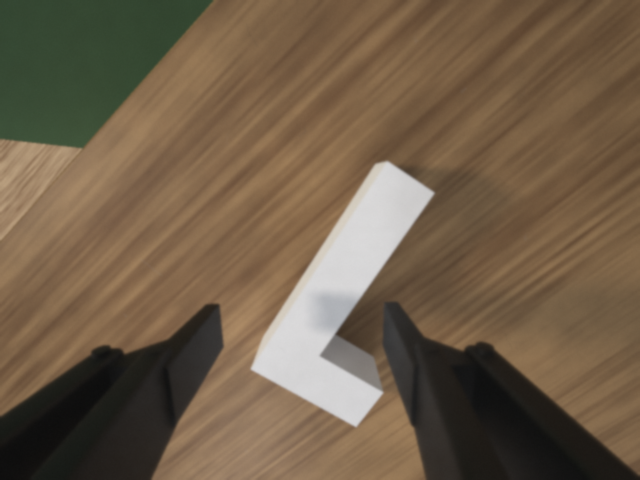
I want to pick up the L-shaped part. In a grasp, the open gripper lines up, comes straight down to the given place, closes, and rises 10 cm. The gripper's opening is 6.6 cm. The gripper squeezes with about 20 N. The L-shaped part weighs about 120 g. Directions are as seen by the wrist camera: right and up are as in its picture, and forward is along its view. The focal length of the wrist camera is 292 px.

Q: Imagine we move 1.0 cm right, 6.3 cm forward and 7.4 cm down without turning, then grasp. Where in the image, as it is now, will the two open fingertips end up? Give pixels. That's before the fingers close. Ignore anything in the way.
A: (271, 414) and (377, 414)

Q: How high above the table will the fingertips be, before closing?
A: 0.9 cm

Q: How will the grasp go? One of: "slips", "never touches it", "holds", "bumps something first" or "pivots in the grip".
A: never touches it

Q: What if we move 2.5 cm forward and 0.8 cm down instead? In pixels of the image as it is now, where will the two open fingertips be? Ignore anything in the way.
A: (238, 327) and (372, 326)

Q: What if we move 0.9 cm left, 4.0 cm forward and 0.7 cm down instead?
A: (229, 317) and (350, 315)

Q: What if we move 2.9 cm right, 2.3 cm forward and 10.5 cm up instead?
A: (296, 98) and (432, 95)

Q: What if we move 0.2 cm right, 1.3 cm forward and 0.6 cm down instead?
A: (234, 329) and (380, 328)
